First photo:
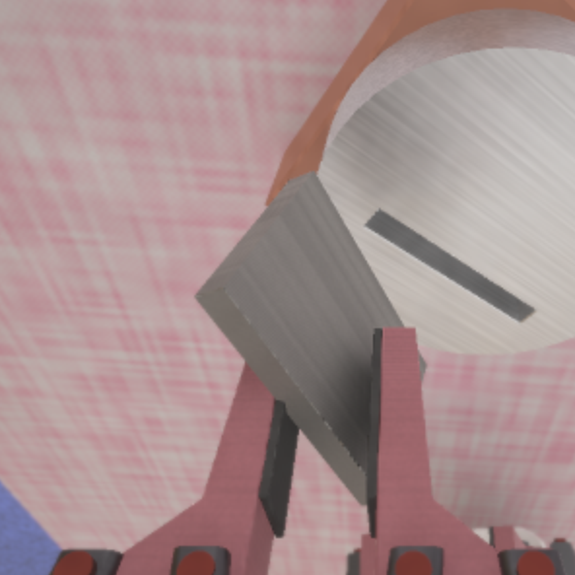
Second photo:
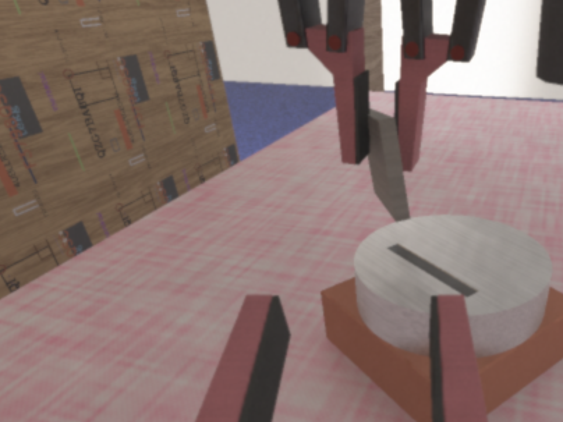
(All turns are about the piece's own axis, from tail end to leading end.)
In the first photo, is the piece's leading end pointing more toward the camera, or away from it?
Away

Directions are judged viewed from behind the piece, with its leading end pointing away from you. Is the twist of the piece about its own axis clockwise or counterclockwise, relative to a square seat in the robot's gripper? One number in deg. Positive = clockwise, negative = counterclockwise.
-26.3
